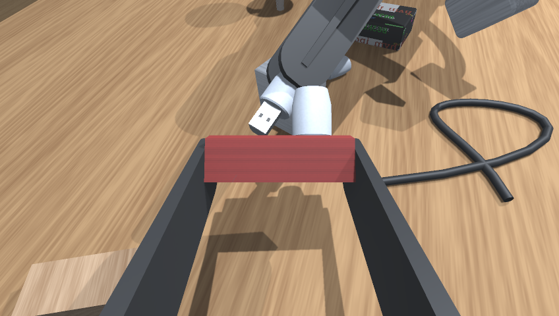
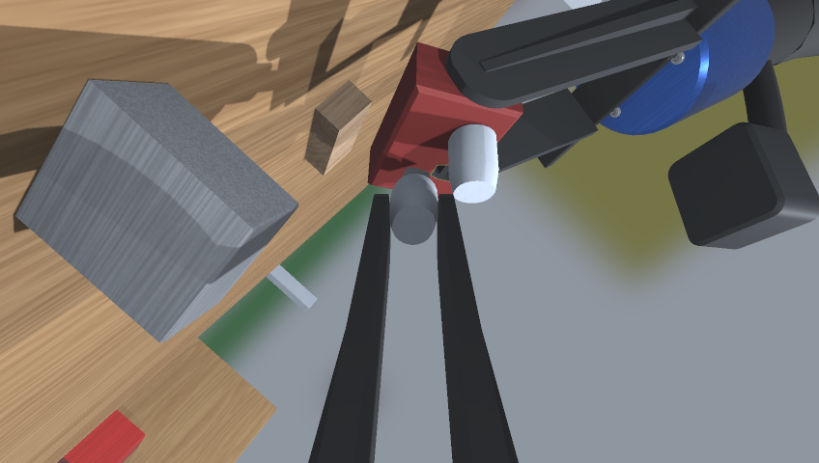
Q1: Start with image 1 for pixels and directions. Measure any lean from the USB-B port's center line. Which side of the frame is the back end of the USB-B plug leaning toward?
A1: Right

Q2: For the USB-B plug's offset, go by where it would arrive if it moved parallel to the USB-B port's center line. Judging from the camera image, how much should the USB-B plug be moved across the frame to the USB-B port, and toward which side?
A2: 0.6 mm toward the right

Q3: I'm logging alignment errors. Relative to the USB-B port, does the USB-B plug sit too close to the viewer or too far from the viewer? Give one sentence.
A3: It sits too far from the viewer.

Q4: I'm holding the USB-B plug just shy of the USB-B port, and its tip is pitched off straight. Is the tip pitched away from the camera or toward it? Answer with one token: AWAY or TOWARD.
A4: TOWARD

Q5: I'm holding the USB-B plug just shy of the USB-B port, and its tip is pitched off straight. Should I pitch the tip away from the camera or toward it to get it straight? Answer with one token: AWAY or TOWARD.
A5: AWAY

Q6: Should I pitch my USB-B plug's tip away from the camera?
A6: Yes.
